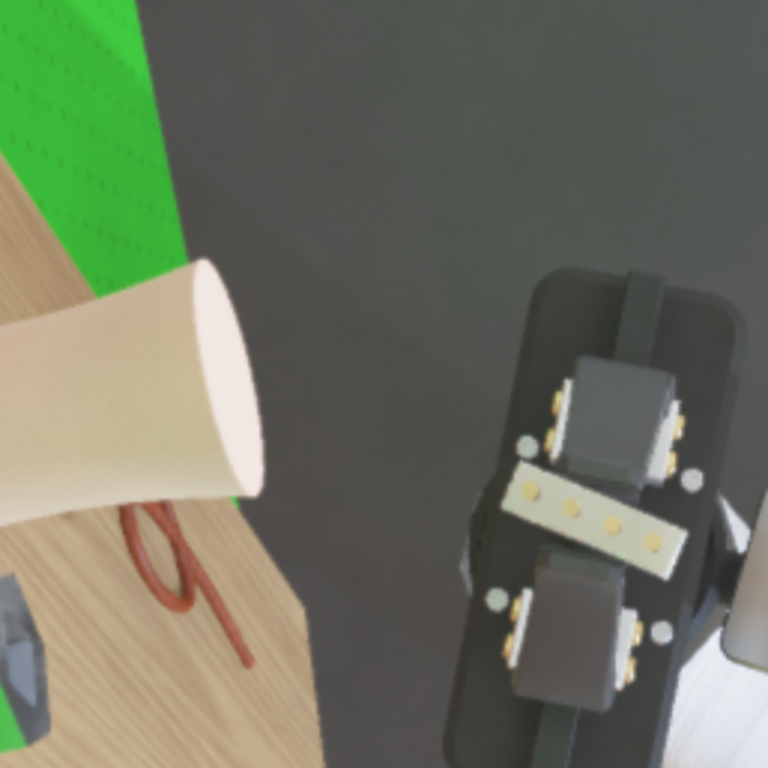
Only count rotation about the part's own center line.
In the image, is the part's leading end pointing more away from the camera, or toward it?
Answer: Toward

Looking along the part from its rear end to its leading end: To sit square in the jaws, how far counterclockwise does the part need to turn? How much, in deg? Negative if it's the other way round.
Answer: -12

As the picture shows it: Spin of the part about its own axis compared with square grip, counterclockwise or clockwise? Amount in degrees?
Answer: Clockwise, 12 deg

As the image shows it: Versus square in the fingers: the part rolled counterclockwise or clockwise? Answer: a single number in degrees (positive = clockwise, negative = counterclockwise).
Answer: 12
